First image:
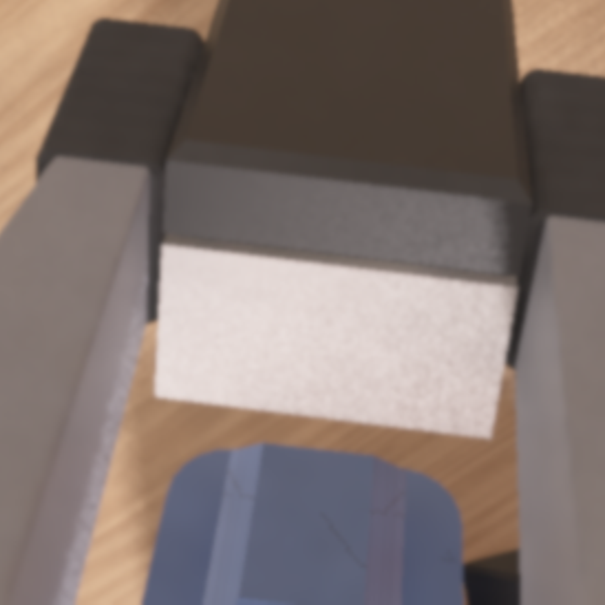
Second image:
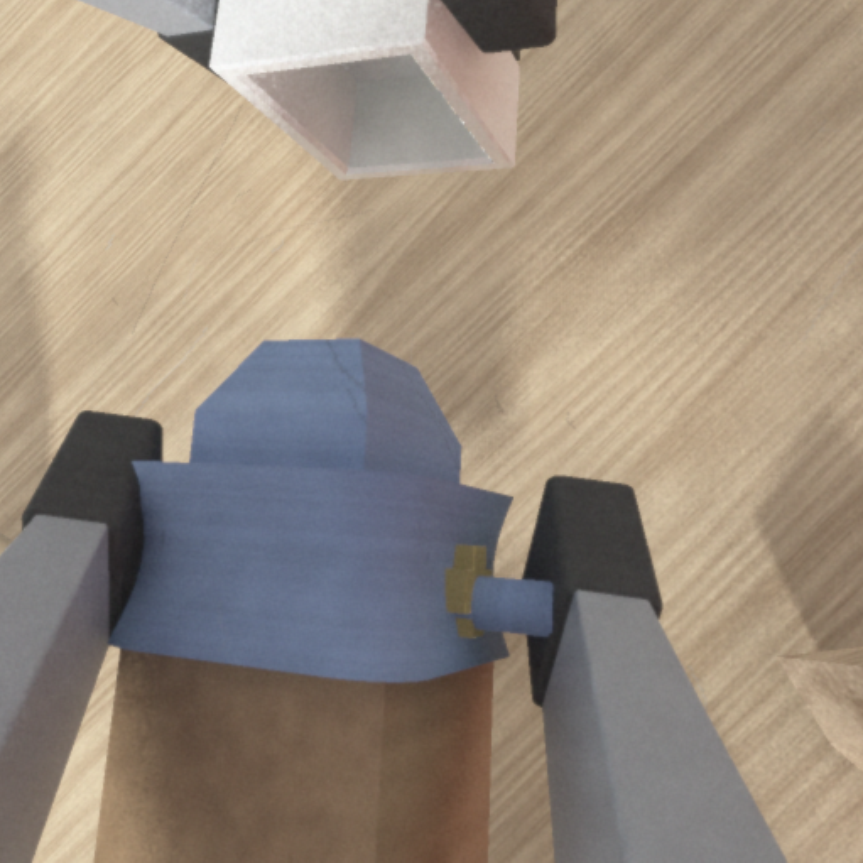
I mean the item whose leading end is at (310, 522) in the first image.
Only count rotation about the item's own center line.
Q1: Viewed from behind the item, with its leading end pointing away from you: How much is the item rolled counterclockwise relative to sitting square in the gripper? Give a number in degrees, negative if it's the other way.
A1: 25
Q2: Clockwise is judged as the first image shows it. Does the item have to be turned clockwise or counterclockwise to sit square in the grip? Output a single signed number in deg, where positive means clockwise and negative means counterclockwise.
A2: -25
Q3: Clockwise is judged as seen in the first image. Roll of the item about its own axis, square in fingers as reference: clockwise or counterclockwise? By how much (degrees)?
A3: clockwise, 25 deg
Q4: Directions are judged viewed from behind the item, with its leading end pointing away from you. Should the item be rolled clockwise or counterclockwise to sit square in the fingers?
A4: clockwise
